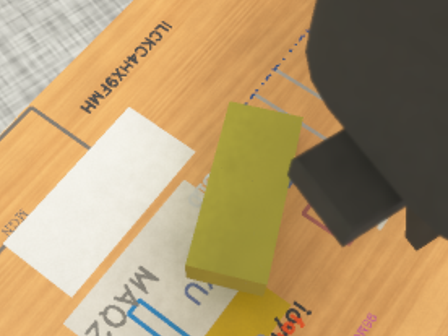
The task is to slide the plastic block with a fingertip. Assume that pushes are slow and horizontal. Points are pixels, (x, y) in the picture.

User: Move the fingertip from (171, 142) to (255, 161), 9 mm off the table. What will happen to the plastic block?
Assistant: It slides, and turns clockwise by about 30° (seen from above).
